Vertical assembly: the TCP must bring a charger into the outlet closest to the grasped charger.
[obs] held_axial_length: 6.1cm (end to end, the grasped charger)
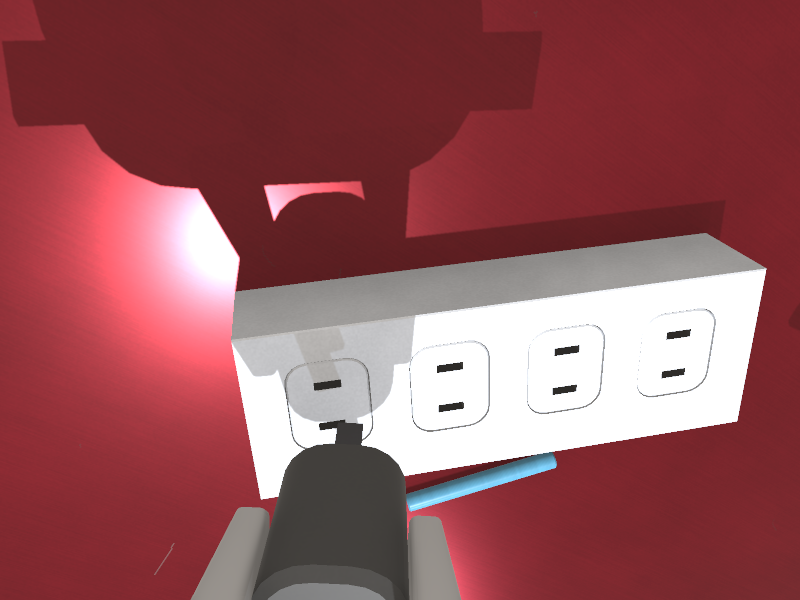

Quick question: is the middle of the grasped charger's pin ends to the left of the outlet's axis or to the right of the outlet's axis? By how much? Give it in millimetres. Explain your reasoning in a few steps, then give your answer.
Tip at (349, 446), outlet at (330, 405)
Gap along the axis ≈ 11.6 mm
Pushed straight in, it lands at (344, 420)
Its miss has a component of 11.8 px to the right
Scale that way ≈ 3.77 px/mm
Offset = 11.8 / 3.77 = 3.1 mm
Answer: Right, 3.1 mm

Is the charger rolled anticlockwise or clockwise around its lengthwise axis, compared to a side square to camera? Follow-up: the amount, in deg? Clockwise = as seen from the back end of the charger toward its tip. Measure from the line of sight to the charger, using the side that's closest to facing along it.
Anticlockwise, 3°

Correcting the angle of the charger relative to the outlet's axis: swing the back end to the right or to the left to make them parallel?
Right

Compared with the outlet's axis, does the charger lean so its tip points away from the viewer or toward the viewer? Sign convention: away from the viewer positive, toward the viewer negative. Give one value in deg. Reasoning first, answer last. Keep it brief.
If it were straight, the charger would be seen about 37° from end-on
It's seen about 31° from end-on
Its back end leans 37 - 31 = 6° toward the viewer, so its tip points away from the viewer
Answer: 6

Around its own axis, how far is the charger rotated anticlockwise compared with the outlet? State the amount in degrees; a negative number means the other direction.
-8

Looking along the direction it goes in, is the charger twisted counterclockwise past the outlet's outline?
No.

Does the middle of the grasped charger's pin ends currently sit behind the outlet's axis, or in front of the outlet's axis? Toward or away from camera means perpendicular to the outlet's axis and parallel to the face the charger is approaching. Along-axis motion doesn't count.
Behind

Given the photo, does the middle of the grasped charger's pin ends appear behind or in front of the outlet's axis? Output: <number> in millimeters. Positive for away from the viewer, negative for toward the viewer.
5.7
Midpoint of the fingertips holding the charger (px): (338, 540)
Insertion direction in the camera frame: [-0.17, -0.43, 0.89]
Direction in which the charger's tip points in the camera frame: [0.00, -0.34, 0.94]
